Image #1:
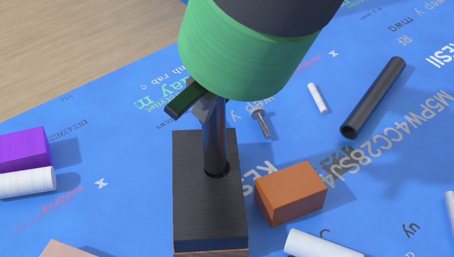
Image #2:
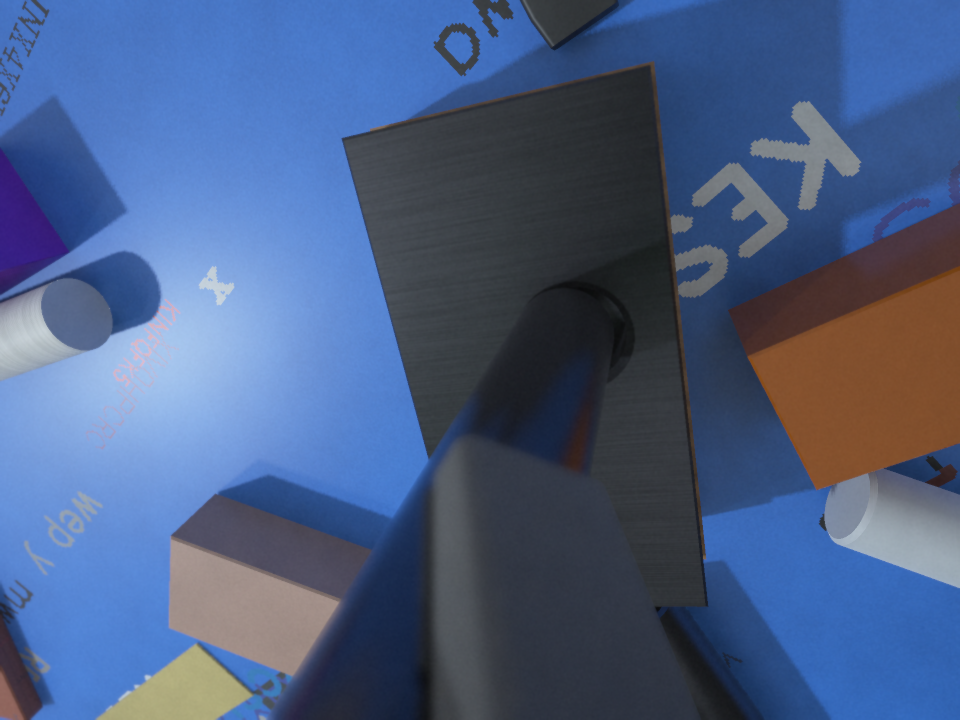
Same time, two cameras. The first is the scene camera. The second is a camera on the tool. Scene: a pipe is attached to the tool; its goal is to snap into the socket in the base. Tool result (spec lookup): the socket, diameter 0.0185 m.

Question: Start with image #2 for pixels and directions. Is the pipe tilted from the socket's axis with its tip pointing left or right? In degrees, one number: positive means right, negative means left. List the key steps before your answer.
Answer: Tip at (564, 334)
30 mm back along its center line: (535, 409)
If it were straight, that would be at (541, 410)
The difference has a component of 5.8 px left
At about 7.35 px/mm, that's 5.8 / 7.35 = 0.8 mm
Its back end leans asin(0.8 / 30) = 2° that way, so its tip points right
=> +2

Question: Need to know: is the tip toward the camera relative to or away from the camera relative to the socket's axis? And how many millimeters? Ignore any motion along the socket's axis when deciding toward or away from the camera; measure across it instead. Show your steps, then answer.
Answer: Image #2: tip at (564, 334), socket at (574, 338)
Image #1: tip at (215, 165), socket at (217, 167)
Let g be the gap along the axis, d the offset away from image #2's camera, and s the offset to the right in image #2
s ≈ -1.8 mm
In image #2 it looks -0.1 mm out along the axis: 0.36 g + 0.93 d + 0.02 s = -0.1
In image #1 it looks 1.8 mm out along the axis: 0.62 g - 0.74 d - 0.26 s = 1.8
Solving: g = 1.4 mm, d = -0.6 mm
=> toward, 0.6 mm
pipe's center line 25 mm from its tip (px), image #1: (214, 144)
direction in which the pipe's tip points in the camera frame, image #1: [0.00, 0.68, 0.73]
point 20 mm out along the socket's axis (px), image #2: (562, 383)
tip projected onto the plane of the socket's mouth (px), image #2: (565, 332)
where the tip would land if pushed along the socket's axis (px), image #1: (215, 166)

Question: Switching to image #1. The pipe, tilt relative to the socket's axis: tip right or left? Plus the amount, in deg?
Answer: right, 1°
